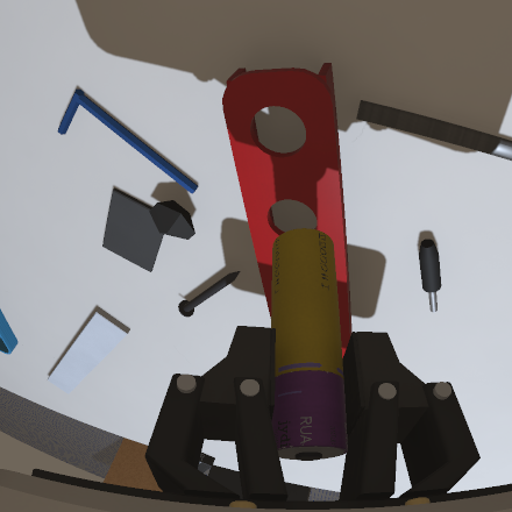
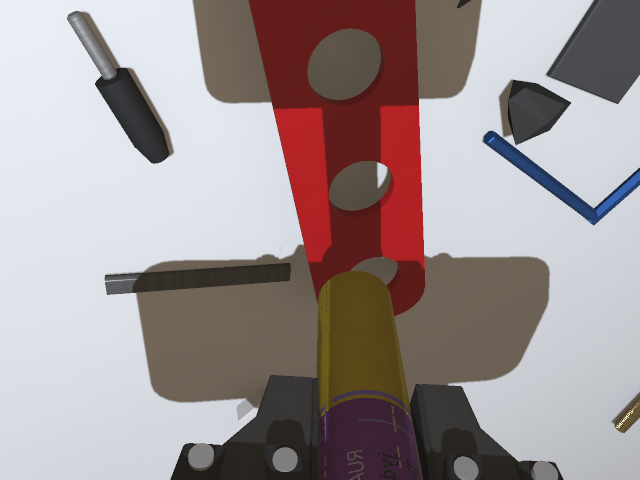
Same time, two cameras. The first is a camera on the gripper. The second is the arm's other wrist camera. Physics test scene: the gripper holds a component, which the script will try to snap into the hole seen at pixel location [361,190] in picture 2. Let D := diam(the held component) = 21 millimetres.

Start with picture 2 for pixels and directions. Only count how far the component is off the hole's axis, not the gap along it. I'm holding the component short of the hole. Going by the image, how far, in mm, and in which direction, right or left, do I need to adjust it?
15.4 mm, right

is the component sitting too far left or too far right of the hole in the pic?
too far left

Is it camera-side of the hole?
No.

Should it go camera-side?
Yes.

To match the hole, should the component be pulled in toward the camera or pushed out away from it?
Pulled in

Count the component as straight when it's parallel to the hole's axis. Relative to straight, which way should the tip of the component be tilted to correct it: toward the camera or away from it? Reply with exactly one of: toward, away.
toward

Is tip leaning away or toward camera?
away

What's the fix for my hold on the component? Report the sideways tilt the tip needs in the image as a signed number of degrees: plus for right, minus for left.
-9°
